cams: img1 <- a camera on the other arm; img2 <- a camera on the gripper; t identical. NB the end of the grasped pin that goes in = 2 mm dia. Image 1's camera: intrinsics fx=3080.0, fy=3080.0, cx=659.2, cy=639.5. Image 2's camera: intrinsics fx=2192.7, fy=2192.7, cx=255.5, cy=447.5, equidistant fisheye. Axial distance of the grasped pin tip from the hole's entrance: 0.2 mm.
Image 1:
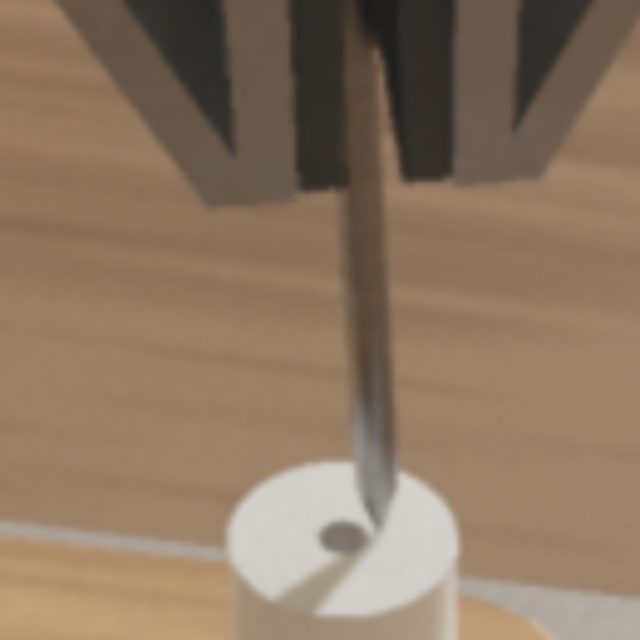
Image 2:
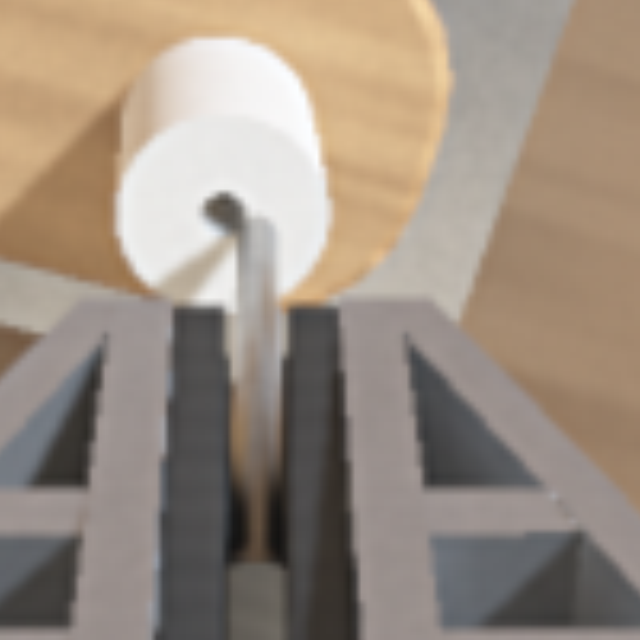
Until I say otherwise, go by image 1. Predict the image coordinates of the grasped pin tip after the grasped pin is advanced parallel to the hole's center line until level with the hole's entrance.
(379, 534)
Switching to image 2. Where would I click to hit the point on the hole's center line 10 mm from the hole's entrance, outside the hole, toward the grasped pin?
(229, 291)
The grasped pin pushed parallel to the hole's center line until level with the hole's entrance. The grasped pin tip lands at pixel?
(257, 213)
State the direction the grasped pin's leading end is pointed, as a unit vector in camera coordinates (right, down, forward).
[0.00, -0.46, 0.89]
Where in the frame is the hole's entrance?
(223, 214)
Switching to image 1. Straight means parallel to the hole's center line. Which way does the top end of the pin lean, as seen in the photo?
Left
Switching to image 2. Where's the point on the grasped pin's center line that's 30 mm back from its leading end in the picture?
(255, 508)
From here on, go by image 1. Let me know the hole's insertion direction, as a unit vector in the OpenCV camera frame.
[-0.07, 0.71, 0.70]
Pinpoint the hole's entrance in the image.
(342, 537)
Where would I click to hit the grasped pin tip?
(379, 531)
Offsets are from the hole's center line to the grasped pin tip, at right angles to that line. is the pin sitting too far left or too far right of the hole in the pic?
too far right
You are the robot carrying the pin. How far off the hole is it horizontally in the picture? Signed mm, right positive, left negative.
+2 mm
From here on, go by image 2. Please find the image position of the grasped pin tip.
(257, 214)
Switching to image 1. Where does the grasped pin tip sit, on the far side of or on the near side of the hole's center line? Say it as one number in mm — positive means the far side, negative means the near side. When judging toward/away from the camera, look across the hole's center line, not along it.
0
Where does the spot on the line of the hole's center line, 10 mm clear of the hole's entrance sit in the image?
(341, 369)
